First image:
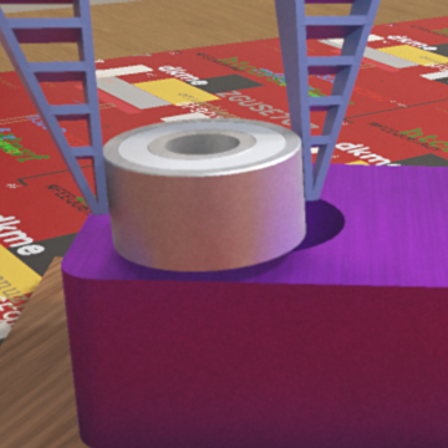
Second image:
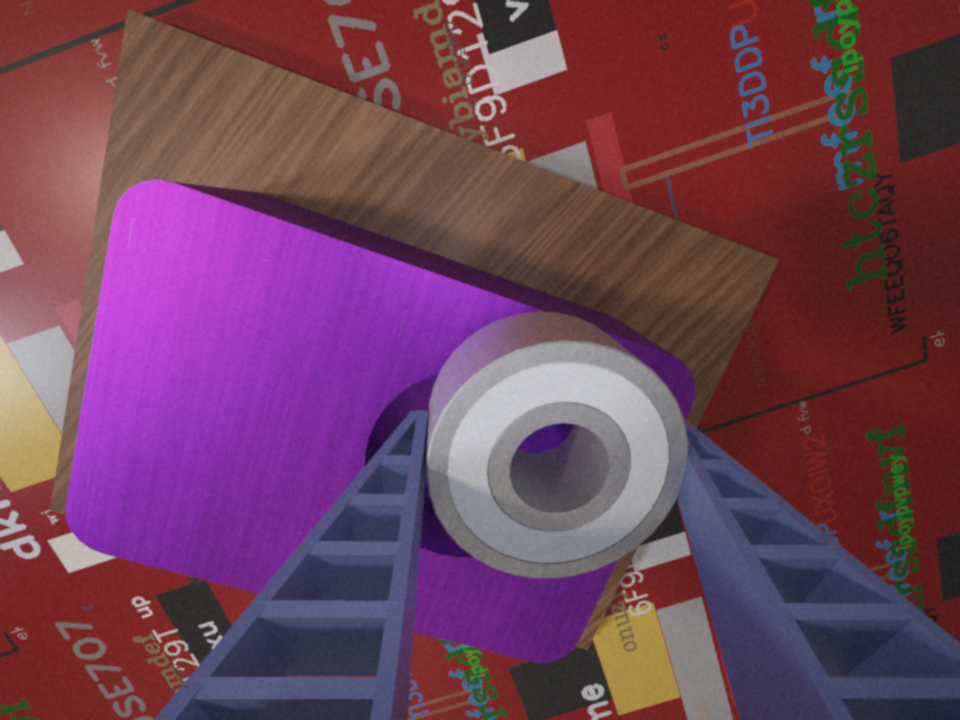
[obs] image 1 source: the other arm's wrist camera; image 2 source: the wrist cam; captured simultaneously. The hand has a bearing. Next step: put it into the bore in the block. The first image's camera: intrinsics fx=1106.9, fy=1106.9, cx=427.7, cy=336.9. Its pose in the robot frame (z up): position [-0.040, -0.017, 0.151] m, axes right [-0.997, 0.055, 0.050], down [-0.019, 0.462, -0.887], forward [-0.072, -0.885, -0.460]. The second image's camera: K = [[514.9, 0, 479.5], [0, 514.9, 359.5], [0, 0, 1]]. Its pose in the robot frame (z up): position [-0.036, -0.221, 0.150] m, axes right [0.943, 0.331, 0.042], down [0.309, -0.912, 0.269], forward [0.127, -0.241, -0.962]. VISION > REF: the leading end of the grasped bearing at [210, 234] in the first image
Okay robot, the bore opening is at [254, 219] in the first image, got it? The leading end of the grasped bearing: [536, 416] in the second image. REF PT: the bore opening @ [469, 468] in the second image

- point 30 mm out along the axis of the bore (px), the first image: [252, 96]
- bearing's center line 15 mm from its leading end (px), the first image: [204, 170]
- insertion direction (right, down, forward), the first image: [-0.05, 0.89, 0.46]
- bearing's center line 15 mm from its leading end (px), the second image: [551, 451]
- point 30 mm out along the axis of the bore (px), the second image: [473, 560]
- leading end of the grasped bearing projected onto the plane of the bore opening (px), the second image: [534, 412]
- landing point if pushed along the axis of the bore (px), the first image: [211, 244]
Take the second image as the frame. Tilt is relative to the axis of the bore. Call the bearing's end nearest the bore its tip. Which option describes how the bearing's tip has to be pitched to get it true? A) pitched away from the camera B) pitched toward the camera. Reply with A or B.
A
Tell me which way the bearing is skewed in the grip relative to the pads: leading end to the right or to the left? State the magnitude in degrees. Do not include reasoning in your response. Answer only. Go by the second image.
3.2 degrees left
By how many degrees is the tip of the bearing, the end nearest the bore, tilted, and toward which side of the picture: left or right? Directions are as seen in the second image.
1.8° to the left
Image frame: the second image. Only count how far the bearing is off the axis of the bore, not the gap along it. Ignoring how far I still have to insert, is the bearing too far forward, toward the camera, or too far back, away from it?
It's too far forward.
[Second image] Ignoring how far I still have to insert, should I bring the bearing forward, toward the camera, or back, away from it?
I should bring it back.
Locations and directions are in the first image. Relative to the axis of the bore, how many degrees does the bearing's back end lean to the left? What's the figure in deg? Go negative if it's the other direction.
2.5
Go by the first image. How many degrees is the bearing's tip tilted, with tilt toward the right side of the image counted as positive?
2.5°
